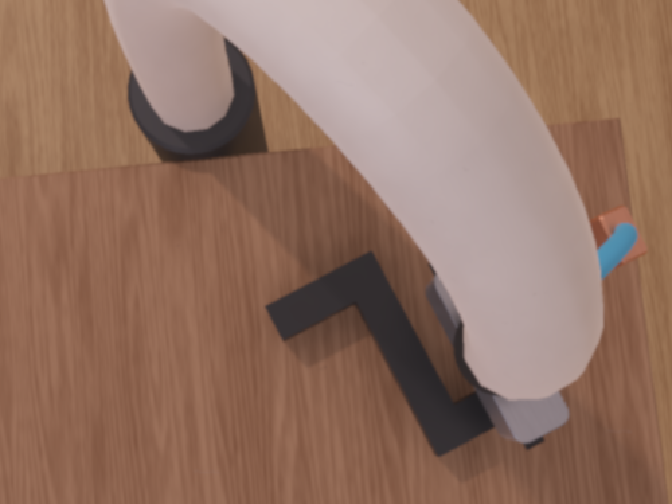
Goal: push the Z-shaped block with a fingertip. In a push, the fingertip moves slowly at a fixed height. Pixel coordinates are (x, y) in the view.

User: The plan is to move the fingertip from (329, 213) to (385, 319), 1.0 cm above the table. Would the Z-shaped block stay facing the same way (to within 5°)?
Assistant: Yes
